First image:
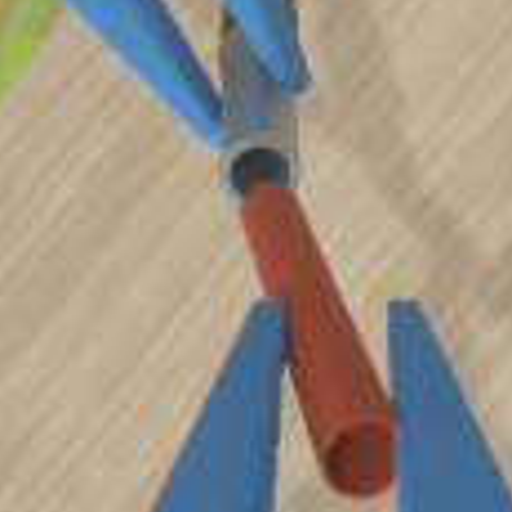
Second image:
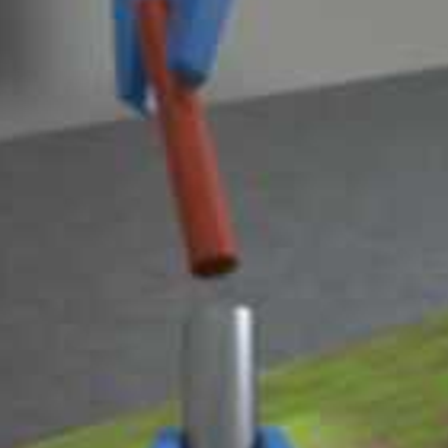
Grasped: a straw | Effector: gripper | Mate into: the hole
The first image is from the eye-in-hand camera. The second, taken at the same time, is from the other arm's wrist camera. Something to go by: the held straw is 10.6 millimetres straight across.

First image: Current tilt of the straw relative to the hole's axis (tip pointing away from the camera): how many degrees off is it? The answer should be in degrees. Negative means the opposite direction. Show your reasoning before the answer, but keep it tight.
Tip at x=269, y=209
50 mm back along its center line: x=322, y=349
If it were straight, that would be at x=272, y=394
The difference has a component of 39.8 px closer to the camera
At about 6.2 px/mm, that's 39.8 / 6.2 = 6.4 mm
Its rear end leans asin(6.4 / 50) = 7° that way, so its tip points farther from the camera
Answer: 7

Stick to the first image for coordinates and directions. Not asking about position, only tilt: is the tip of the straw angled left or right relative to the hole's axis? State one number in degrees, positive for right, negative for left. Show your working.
Tip at x=269, y=209
50 mm back along its center line: x=322, y=349
If it were straight, that would be at x=272, y=394
The difference has a component of 50.8 px right
At about 7.41 px/mm, that's 50.8 / 7.41 = 6.9 mm
Its rear end leans asin(6.9 / 50) = 8° that way, so its tip points left
Answer: -8

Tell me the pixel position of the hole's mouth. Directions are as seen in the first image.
x=259, y=174

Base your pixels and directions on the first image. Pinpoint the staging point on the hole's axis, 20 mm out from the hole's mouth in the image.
x=259, y=231

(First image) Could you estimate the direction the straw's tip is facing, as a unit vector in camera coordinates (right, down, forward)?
[-0.21, -0.25, 0.95]

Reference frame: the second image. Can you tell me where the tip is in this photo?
x=214, y=267

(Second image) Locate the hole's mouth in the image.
x=219, y=319

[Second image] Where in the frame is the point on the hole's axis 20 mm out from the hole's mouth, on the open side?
x=219, y=233

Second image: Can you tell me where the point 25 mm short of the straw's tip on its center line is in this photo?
x=192, y=171

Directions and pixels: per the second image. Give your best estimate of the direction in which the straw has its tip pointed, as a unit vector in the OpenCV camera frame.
[0.19, 0.87, -0.46]

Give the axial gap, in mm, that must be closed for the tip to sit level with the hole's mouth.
12.6 mm

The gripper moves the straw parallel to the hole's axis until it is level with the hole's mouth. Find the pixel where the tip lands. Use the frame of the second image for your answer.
x=214, y=321

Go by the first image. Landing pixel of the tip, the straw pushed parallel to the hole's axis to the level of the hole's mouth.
x=269, y=175

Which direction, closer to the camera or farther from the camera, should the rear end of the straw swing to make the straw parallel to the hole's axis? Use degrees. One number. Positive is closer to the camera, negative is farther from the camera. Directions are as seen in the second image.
1
